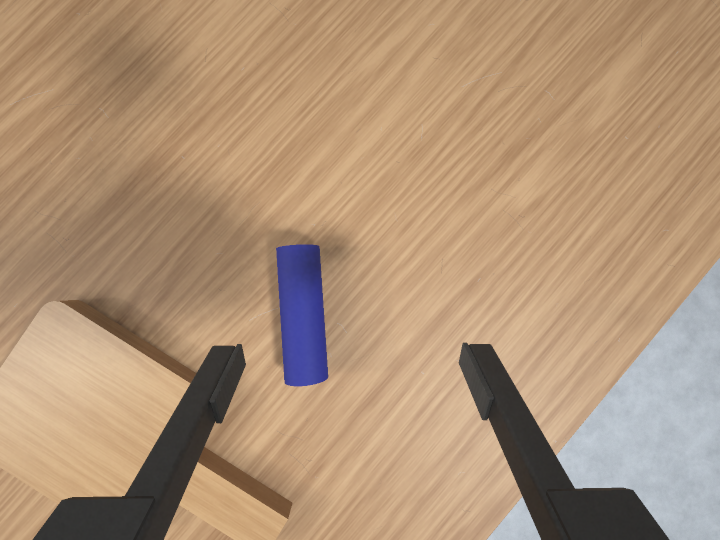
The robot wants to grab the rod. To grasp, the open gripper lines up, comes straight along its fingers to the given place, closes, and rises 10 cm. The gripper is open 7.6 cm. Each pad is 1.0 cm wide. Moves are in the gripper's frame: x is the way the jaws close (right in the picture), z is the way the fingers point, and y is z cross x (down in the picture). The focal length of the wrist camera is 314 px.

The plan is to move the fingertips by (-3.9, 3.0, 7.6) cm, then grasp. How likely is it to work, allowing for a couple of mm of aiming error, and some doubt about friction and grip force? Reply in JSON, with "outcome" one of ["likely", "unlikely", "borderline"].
{"outcome": "likely"}

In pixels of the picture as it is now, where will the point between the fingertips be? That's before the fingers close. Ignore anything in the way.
(289, 304)
